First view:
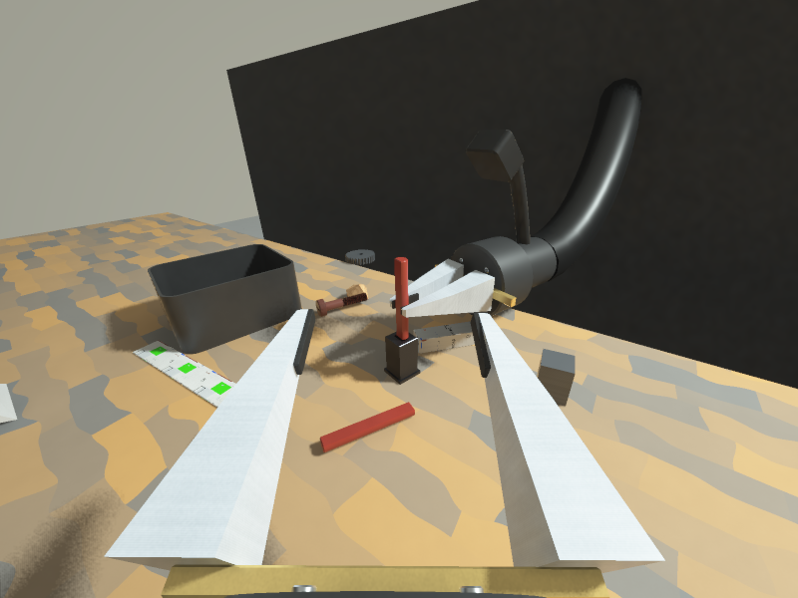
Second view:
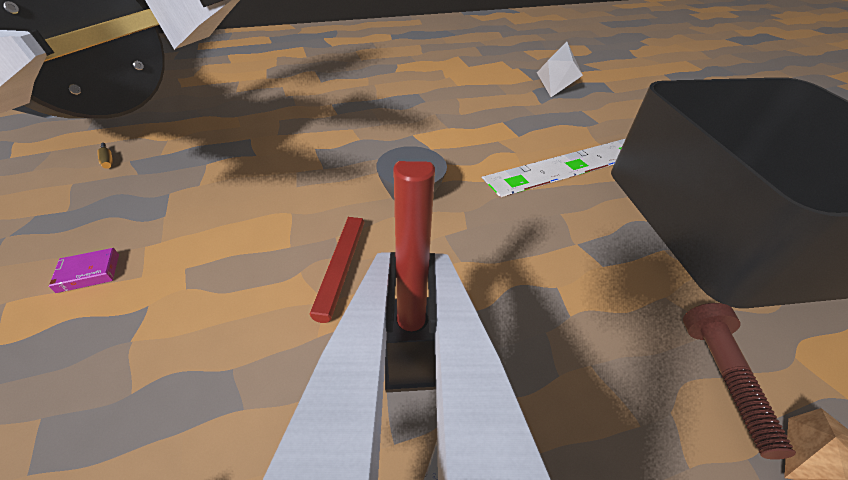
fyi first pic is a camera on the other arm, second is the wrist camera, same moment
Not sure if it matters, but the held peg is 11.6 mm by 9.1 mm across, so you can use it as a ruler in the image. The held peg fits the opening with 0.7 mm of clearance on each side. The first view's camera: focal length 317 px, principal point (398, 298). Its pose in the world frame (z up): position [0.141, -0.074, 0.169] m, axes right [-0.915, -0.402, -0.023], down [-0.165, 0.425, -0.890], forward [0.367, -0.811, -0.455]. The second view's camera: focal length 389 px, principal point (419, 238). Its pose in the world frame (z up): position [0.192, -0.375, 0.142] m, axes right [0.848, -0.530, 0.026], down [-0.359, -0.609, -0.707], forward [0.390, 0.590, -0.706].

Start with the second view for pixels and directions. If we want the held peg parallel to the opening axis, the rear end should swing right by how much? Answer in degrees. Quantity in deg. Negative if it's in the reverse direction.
0.0

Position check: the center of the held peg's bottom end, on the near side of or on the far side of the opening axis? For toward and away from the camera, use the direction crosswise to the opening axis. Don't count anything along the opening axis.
near side

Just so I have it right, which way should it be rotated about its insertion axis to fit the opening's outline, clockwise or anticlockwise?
Anticlockwise

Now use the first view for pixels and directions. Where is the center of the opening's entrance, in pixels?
(401, 337)

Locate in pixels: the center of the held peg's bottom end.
(402, 336)

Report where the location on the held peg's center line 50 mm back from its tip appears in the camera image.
(401, 288)

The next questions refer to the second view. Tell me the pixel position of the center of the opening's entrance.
(412, 318)

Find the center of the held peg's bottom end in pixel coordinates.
(411, 319)

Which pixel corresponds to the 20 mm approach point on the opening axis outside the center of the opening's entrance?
(413, 288)

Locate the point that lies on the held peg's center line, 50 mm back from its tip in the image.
(413, 234)

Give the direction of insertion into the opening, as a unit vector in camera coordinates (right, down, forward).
[-0.03, 0.71, 0.71]

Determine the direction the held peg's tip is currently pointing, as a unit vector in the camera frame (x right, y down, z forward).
[-0.03, 0.71, 0.71]

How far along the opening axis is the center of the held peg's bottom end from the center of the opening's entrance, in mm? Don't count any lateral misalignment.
0 mm

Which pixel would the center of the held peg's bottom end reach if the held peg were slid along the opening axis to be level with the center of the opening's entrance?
(411, 320)

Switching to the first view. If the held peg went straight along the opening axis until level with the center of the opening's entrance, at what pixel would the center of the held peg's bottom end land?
(402, 336)
